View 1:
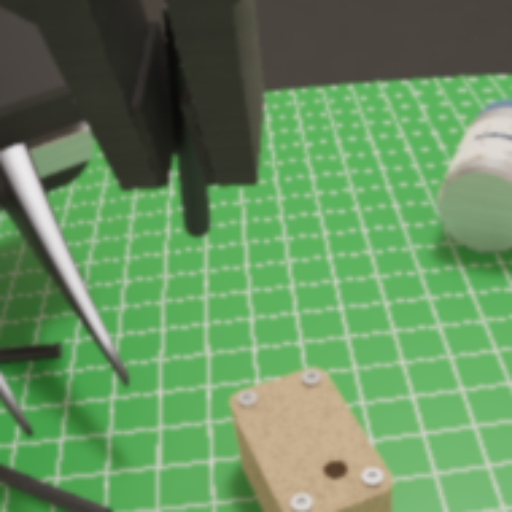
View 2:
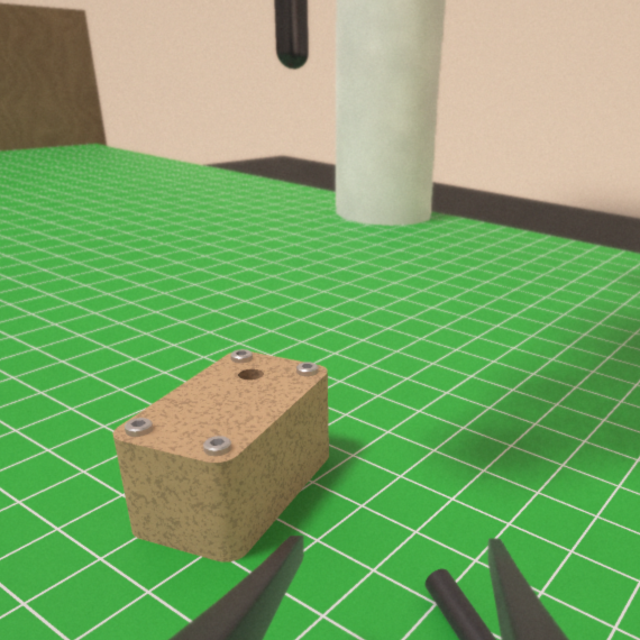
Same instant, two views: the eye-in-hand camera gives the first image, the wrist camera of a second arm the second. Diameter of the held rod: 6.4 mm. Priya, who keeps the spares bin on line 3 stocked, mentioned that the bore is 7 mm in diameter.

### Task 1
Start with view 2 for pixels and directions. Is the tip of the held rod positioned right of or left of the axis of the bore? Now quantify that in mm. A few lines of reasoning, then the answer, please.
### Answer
Tip at (292, 69), bore at (250, 374)
Gap along the axis ≈ 78.6 mm
Pushed straight in, it lands at (305, 412)
Its miss has a component of 51.9 px right
Scale that way ≈ 3.83 px/mm
Offset = 51.9 / 3.83 = 13.6 mm
Answer: right, 13.6 mm

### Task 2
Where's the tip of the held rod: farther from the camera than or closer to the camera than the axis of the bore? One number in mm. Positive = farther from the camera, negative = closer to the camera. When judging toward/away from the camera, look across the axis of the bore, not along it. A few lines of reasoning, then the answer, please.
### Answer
View 2: tip at (292, 69), bore at (250, 374)
View 1: tip at (198, 235), bore at (335, 469)
Let g be the gap along the axis, d the offset away from view 2's camera, and s the offset to the right in view 2
s ≈ 13.6 mm
In view 2 it looks 60.1 mm out along the axis: 0.9 g + 0.43 d - 0.02 s = 60.1
In view 1 it looks 53.7 mm out along the axis: 0.64 g - 0.48 d - 0.6 s = 53.7
Solving: g = 78.6 mm, d = -24.1 mm
Answer: -24.1

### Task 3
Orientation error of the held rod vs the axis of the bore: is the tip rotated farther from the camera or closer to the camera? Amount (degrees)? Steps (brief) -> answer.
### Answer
If it were straight, the held rod would be seen about 88° from end-on
It's seen about 93° from end-on
Its top leans 93 - 88 = 5° farther from the camera, so its tip points closer to the camera
Answer: closer, 5 degrees
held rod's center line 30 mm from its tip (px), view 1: (187, 118)
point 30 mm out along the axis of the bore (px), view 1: (330, 395)
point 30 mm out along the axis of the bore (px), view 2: (242, 270)
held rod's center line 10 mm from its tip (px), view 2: (291, 11)
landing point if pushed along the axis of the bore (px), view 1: (240, 464)
